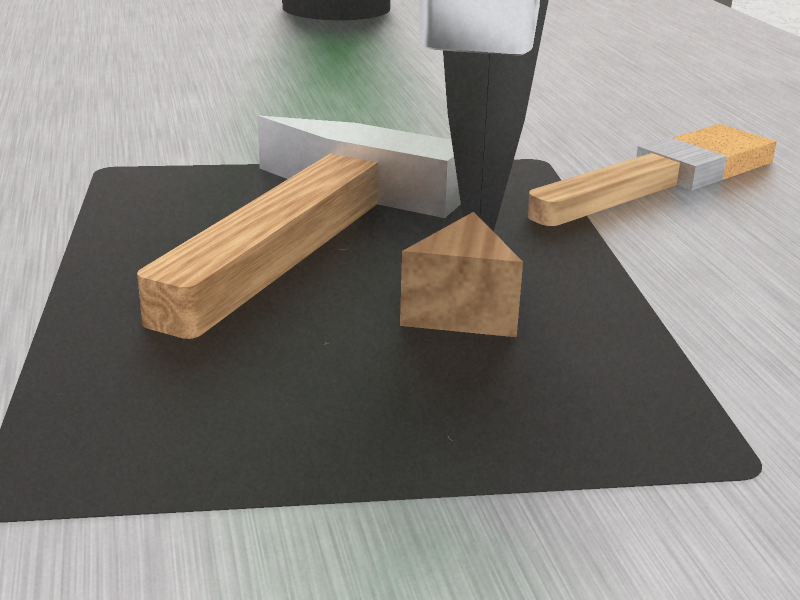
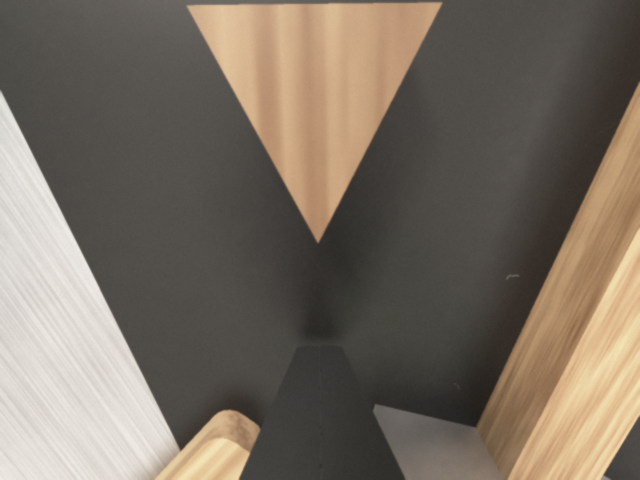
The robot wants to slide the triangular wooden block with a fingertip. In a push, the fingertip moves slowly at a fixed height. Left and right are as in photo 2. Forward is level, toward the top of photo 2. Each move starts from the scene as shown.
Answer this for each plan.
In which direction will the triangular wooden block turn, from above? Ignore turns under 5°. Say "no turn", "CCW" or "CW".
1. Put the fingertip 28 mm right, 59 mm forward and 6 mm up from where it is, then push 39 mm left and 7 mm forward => CW
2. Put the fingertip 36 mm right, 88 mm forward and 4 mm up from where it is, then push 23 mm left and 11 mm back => CCW
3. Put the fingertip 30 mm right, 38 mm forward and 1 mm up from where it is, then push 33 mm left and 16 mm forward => CW
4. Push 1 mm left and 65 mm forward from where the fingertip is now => no turn
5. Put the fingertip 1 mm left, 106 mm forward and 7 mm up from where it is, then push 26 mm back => no turn
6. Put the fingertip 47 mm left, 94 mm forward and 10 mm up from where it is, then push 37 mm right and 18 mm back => CW
